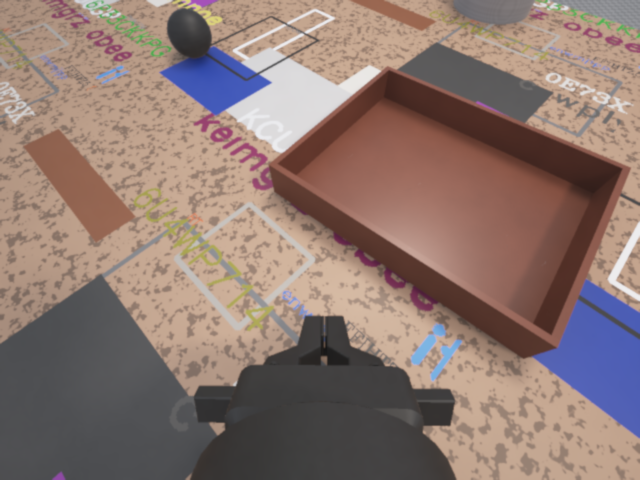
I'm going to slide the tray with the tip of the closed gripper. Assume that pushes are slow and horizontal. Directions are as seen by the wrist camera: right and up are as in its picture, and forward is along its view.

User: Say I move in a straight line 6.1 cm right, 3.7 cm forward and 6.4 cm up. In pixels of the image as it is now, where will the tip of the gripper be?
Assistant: (420, 206)

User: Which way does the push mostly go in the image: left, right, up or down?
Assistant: up

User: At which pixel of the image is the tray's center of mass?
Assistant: (437, 186)

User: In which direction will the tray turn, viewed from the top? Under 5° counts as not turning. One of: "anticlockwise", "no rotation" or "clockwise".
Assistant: no rotation

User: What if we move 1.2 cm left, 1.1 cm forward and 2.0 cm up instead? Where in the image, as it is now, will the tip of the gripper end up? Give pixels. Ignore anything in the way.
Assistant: (301, 283)

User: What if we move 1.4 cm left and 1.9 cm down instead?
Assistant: (297, 363)
